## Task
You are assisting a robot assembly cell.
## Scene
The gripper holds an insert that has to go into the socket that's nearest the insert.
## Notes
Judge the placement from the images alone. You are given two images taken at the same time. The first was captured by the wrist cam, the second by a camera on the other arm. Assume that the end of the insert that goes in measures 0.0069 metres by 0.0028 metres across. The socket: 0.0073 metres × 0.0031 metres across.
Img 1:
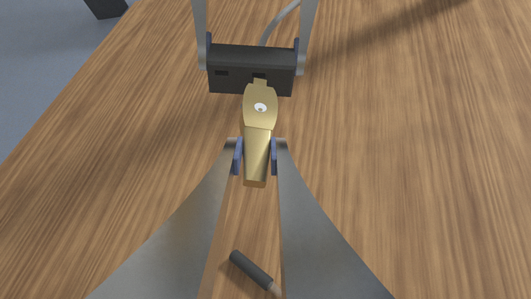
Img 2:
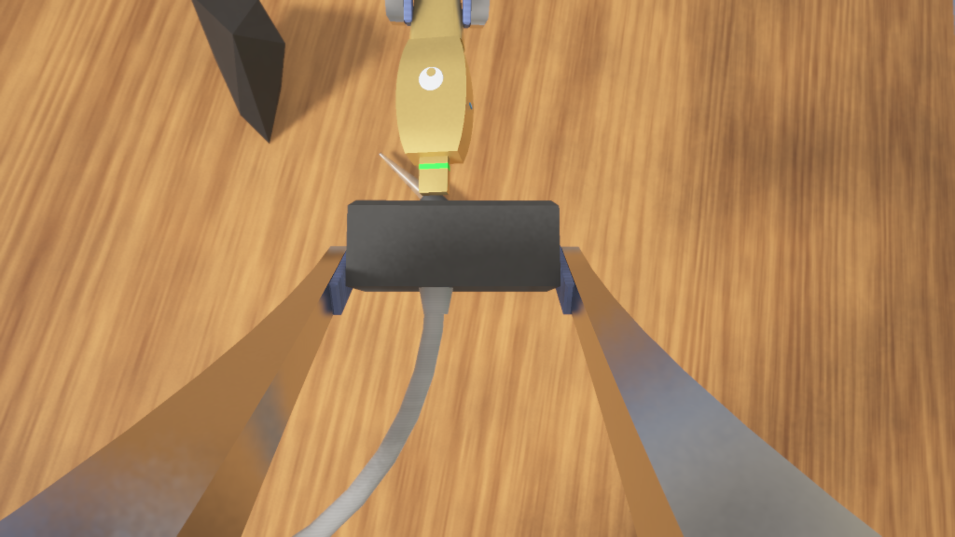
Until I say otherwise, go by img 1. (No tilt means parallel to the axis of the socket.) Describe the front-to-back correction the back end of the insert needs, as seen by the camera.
Leaning toward the camera
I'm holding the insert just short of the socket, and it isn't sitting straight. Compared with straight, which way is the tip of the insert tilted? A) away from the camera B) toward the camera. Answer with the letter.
B
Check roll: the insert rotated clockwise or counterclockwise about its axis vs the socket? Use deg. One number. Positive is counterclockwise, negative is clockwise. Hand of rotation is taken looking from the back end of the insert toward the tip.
-9
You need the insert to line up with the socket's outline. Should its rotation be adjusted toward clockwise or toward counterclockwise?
It should be adjusted toward counterclockwise.
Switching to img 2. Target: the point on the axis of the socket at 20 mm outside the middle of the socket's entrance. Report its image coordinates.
[437, 122]
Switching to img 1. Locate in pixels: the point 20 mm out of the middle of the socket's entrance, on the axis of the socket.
[257, 99]
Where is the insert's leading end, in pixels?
[259, 80]
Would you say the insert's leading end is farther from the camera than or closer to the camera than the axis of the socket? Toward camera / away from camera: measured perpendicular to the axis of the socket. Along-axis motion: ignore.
farther
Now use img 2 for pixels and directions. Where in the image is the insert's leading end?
[434, 193]
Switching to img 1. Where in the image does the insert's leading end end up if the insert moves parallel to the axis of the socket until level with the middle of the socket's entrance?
[259, 77]
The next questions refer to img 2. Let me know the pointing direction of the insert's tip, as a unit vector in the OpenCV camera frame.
[-0.01, 0.99, -0.16]
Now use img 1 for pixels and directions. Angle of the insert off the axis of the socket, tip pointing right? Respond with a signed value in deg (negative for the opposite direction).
1
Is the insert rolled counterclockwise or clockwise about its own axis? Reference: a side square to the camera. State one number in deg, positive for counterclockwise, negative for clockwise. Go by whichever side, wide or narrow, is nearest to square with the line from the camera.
-9
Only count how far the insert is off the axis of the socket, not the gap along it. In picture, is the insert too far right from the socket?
Yes
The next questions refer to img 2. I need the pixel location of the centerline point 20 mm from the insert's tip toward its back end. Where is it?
[435, 114]
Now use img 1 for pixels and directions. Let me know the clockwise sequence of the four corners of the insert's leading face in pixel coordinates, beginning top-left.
[253, 77], [266, 79], [265, 83], [253, 81]
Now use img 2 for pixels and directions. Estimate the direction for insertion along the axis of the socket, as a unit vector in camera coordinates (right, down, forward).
[0.00, 0.99, -0.10]
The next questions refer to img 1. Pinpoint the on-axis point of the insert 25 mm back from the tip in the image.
[258, 113]
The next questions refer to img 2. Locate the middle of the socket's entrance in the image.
[436, 205]
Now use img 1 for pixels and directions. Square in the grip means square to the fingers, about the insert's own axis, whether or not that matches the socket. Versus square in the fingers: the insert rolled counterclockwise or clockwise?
clockwise
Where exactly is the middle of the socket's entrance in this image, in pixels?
[258, 75]
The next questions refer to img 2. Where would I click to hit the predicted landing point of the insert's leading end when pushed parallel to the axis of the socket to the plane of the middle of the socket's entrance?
[434, 205]
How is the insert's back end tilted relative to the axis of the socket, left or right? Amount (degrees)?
1° right
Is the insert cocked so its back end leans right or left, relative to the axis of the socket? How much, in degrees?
1° right
